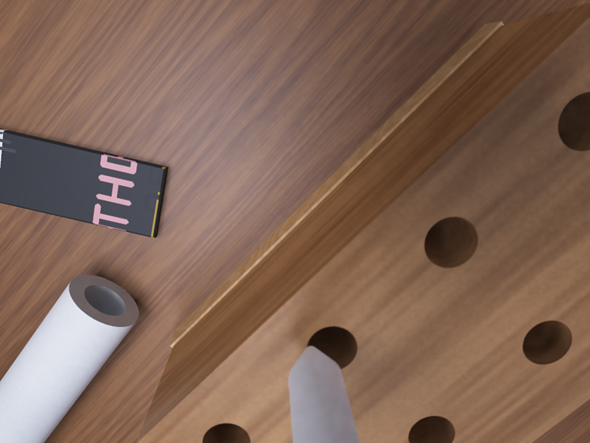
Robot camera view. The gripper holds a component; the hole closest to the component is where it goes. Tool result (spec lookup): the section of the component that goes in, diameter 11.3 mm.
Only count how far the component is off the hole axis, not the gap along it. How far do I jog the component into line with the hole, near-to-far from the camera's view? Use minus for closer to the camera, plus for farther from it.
+1 mm
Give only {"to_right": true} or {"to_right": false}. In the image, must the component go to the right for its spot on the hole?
{"to_right": true}
